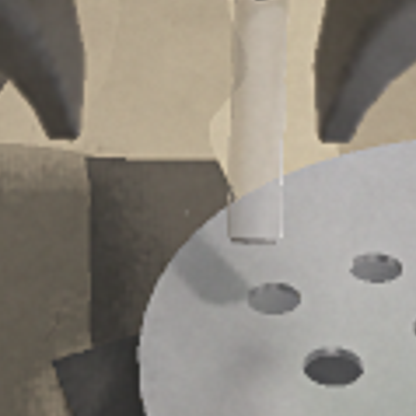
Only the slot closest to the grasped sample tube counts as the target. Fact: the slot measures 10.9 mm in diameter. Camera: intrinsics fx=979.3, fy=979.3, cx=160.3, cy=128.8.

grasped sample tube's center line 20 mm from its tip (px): (256, 137)
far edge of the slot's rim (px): (273, 282)
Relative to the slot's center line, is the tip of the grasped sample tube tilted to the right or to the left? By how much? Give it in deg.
left, 4°
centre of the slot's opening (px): (273, 298)
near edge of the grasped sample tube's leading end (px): (254, 244)
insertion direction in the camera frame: [0.08, 0.90, 0.43]
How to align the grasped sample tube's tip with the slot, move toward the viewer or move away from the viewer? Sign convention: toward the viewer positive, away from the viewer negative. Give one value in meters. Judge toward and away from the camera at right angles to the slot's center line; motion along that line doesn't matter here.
-0.001
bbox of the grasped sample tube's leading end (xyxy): [229, 237, 277, 244]
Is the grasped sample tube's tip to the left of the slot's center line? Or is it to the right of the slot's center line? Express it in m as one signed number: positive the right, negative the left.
-0.003
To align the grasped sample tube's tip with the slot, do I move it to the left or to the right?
right
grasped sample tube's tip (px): (253, 240)
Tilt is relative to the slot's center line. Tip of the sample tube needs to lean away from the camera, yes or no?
Yes
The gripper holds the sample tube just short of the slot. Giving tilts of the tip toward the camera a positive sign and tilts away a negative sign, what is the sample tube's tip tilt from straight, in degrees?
+24°
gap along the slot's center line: 0.014 m
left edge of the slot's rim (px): (246, 299)
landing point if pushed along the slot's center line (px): (256, 301)
